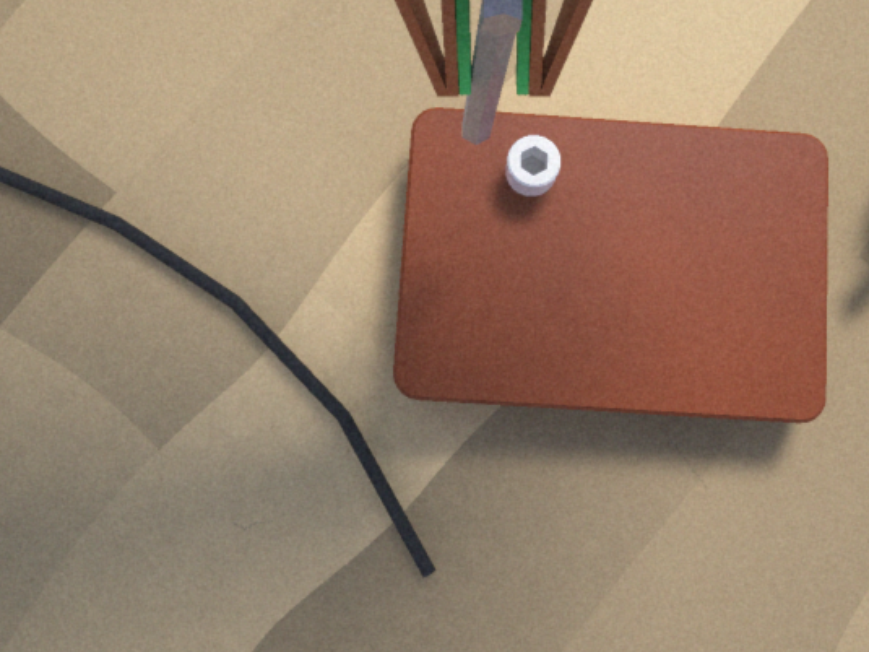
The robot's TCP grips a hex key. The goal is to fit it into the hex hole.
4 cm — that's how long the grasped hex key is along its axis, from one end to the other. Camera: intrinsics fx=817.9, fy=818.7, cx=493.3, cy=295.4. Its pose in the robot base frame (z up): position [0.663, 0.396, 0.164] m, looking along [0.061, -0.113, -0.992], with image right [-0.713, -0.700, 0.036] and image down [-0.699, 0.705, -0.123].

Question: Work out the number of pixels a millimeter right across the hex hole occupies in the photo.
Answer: 5.5
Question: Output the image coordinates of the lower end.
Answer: (475, 131)
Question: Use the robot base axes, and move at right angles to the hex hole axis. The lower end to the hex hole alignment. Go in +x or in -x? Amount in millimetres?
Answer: 7.3 mm -x
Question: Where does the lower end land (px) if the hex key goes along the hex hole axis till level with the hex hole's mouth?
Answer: (474, 163)
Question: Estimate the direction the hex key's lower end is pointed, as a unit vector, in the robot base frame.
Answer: [0.00, 0.09, -1.00]
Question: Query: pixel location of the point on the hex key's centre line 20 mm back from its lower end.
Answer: (487, 75)
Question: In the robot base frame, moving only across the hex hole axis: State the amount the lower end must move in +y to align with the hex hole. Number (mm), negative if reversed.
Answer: -8.1
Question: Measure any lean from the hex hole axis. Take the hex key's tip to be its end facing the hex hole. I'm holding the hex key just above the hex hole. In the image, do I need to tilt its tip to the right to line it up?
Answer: Yes
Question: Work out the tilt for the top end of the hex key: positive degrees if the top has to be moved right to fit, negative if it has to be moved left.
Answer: -3.0°
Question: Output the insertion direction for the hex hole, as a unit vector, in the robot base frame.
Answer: [0.00, 0.00, -1.00]
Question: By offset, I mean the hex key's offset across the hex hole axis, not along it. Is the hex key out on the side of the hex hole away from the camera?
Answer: No
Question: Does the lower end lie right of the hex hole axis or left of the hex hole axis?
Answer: left
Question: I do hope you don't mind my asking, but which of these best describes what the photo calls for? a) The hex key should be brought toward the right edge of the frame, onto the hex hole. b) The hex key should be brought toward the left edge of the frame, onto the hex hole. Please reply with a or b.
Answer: a
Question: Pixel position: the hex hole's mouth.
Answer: (534, 160)
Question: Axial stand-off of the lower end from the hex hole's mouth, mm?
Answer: 18.1 mm
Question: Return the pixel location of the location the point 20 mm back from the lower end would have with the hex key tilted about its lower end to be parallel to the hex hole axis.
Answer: (477, 83)
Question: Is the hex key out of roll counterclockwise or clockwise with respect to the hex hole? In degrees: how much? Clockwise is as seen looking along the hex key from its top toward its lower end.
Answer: 3.5° counterclockwise
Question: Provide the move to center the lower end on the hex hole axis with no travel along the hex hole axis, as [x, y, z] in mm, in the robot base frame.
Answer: [-7.3, -8.1, 0.0]
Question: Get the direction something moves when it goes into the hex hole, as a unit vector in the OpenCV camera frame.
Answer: [-0.04, 0.12, 0.99]
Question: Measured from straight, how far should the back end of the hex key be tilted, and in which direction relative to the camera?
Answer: 4.1°, toward the camera
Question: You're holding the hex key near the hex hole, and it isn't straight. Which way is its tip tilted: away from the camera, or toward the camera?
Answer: toward
